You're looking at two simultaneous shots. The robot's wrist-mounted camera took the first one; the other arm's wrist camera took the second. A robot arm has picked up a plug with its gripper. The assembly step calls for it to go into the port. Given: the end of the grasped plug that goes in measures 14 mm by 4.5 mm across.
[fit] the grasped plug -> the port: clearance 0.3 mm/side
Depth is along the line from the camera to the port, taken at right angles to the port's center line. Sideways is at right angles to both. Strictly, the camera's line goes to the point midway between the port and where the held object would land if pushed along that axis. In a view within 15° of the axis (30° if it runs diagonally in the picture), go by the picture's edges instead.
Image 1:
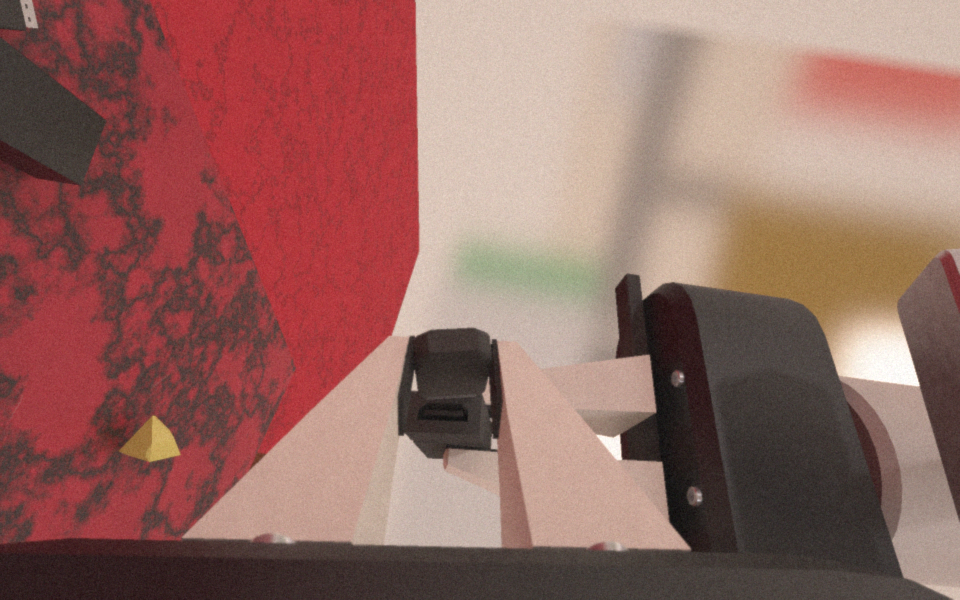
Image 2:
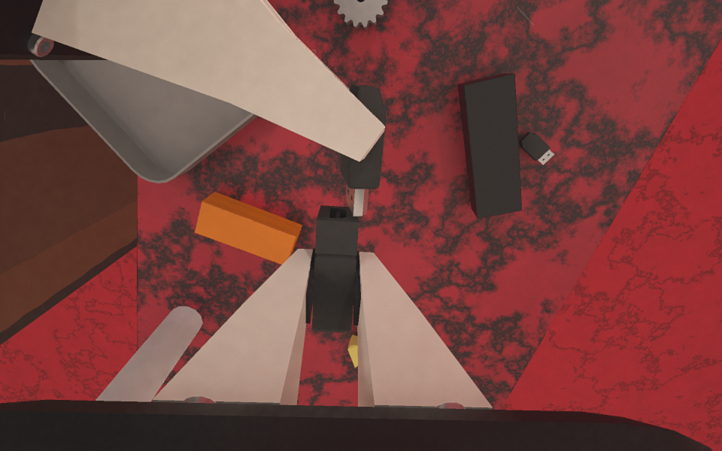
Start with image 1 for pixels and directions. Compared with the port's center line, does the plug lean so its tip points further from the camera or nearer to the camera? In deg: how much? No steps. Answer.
6° further
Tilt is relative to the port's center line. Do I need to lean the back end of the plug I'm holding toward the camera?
No.
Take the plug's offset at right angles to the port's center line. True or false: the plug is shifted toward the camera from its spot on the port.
False
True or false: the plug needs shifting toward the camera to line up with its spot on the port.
True
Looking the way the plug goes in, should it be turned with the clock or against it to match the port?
With it
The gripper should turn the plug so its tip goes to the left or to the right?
So the tip goes to the right.
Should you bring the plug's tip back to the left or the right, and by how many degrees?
The right, 8°
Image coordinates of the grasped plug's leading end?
(450, 390)
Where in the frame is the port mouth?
(443, 412)
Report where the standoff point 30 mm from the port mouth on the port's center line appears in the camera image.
(420, 373)
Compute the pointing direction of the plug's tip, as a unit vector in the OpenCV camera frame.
[-0.07, 0.49, 0.87]
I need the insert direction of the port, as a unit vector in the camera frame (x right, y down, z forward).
[0.11, 0.50, 0.86]
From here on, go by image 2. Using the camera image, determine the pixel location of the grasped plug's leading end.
(356, 207)
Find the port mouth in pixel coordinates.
(338, 213)
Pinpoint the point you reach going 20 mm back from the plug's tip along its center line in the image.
(361, 142)
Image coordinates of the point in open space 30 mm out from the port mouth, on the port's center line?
(343, 113)
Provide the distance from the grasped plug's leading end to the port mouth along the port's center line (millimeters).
2.5
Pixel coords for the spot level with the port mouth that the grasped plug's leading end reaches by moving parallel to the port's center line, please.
(355, 215)
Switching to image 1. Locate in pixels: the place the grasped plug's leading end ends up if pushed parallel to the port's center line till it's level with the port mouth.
(452, 393)
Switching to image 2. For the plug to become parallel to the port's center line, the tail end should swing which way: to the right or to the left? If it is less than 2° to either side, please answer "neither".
neither
